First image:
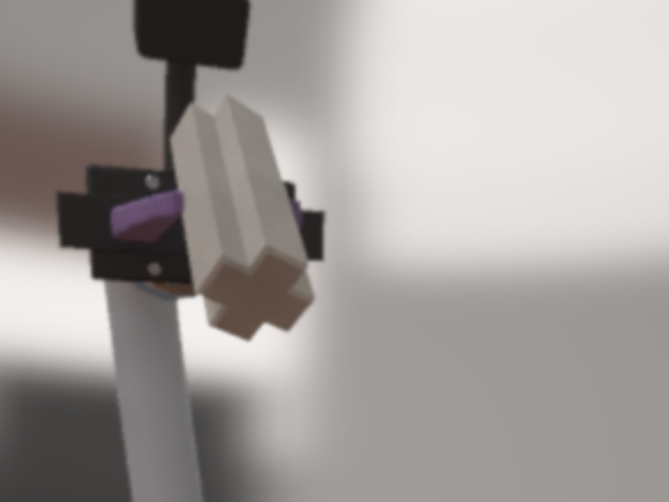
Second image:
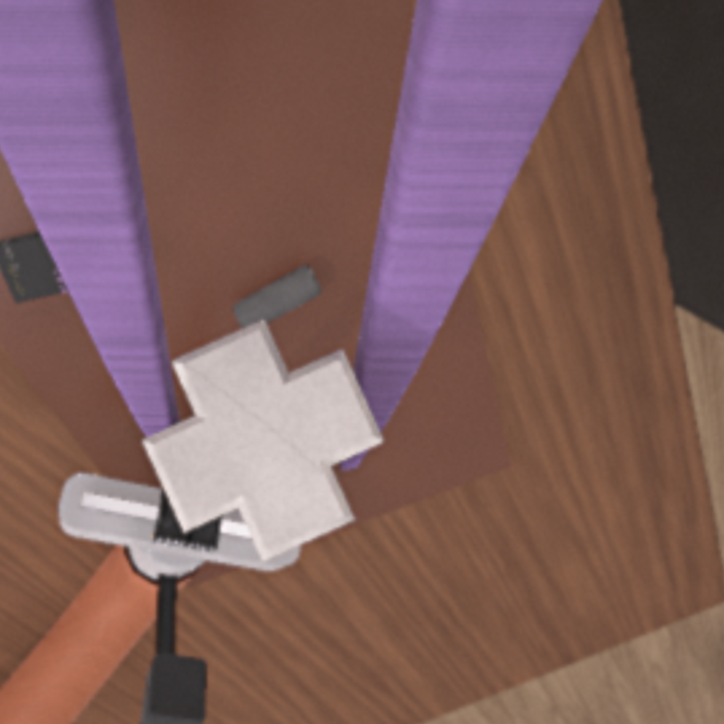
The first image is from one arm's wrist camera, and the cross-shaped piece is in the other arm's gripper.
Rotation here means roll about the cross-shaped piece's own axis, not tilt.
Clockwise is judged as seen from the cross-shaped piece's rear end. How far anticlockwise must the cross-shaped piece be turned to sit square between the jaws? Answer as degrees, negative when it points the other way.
-24.9
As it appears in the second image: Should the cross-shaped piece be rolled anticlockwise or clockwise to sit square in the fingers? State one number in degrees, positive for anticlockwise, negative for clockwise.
-24.9
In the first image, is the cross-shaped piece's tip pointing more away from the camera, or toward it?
toward
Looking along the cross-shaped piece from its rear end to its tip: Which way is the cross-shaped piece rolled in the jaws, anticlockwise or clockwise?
anticlockwise
